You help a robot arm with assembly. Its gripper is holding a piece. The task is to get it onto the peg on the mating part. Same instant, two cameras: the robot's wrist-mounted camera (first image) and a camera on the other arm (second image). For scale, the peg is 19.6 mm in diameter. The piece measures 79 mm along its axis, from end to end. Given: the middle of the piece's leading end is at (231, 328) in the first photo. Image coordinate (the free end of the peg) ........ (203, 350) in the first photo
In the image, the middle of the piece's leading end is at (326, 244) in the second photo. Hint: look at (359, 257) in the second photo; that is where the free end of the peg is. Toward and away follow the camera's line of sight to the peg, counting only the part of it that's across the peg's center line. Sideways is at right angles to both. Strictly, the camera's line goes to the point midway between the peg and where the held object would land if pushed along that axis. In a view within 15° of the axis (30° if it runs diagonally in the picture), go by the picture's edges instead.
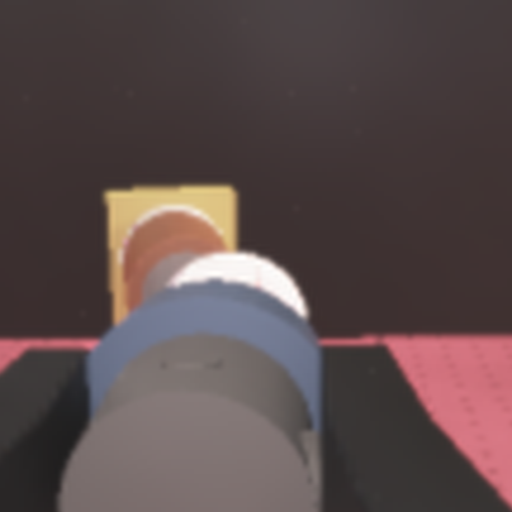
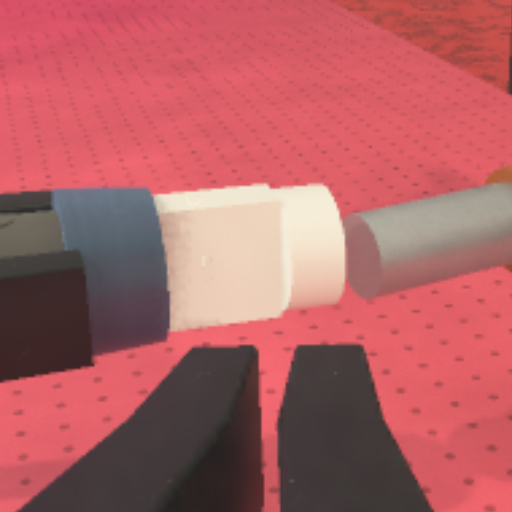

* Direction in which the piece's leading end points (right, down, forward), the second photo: [0.96, -0.12, 0.27]
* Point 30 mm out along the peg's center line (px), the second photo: (237, 285)
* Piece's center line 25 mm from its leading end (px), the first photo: (221, 368)
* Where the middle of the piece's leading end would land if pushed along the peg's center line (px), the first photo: (224, 313)

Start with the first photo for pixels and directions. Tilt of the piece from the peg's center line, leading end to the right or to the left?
Right

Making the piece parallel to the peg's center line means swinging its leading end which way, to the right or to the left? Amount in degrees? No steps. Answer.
8.9° left

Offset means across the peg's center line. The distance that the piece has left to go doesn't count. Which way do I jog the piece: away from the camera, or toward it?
away

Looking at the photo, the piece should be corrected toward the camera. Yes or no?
No
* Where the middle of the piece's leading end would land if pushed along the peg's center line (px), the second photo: (368, 234)
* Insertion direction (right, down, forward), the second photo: [0.89, -0.22, 0.40]

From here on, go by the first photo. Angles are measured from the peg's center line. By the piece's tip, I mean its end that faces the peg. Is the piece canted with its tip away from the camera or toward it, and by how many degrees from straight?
Tip away from the camera, 4.8°

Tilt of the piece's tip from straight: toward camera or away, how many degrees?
Away, 4.8°
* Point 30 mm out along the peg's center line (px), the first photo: (222, 405)
